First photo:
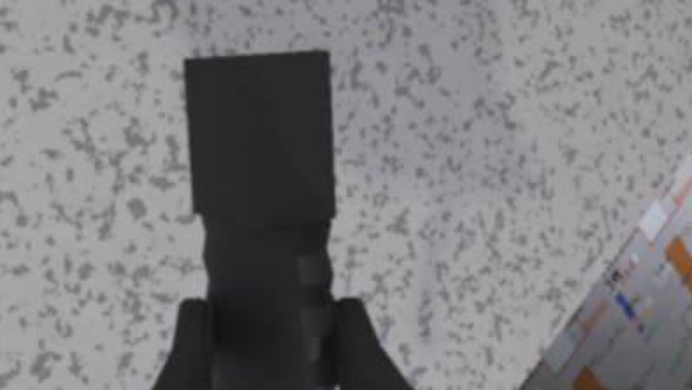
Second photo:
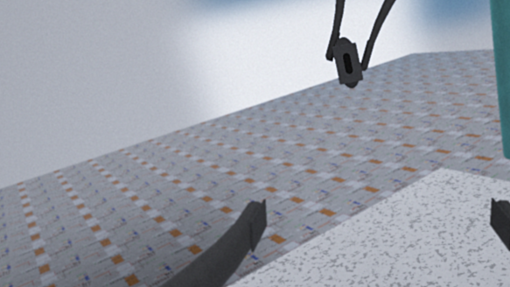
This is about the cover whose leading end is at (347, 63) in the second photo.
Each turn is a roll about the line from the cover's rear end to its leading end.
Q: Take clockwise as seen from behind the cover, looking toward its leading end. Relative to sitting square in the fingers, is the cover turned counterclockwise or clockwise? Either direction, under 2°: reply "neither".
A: Clockwise

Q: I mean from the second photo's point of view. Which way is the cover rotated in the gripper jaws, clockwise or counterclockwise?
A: Counterclockwise
